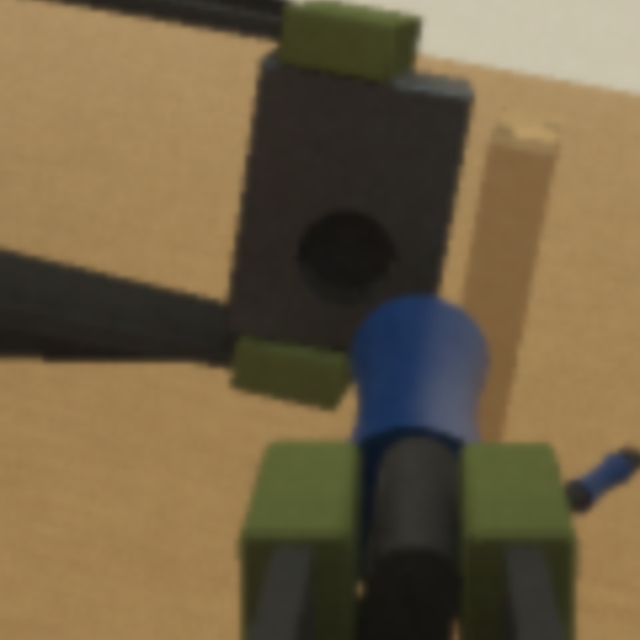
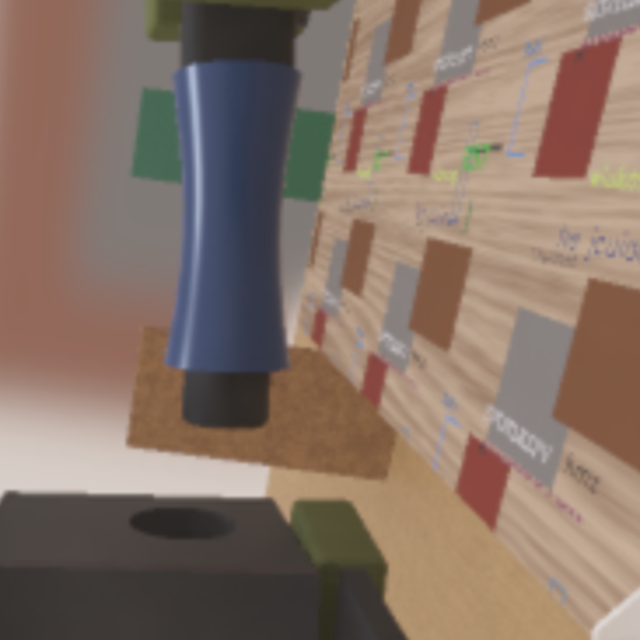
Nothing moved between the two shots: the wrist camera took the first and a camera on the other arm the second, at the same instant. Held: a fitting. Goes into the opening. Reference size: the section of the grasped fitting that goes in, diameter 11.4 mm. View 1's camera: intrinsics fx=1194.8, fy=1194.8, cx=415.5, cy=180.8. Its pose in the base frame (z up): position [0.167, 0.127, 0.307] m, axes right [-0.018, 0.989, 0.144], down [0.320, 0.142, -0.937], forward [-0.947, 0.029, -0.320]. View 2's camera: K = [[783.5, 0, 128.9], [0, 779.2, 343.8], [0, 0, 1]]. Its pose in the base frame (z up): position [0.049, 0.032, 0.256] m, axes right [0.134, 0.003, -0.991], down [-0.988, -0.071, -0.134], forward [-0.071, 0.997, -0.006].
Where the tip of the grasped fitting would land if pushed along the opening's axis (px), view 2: (222, 499)
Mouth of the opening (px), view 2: (182, 522)
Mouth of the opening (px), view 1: (346, 258)

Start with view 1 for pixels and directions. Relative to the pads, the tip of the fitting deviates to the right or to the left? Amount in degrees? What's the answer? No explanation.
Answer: Right, 1.1°
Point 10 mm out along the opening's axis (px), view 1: (342, 281)

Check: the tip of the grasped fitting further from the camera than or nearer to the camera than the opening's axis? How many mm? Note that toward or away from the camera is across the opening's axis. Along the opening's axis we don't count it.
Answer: Further, 6.5 mm

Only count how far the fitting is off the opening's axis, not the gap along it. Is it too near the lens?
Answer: No

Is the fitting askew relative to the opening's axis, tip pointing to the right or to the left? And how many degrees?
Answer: Right, 1.1°

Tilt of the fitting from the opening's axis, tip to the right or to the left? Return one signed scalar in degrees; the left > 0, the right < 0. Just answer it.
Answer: -1.1

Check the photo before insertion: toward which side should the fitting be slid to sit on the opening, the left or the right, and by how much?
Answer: The left, 10.4 mm
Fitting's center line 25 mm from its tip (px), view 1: (416, 422)
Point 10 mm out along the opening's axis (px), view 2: (185, 440)
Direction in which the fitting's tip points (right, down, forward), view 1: [0.02, -0.21, 0.98]
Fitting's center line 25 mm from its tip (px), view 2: (231, 232)
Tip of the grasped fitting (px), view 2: (224, 421)
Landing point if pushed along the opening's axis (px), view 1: (420, 312)
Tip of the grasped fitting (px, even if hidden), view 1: (420, 340)

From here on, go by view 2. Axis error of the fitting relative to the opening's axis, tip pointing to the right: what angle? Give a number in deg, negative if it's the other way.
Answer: -0.2
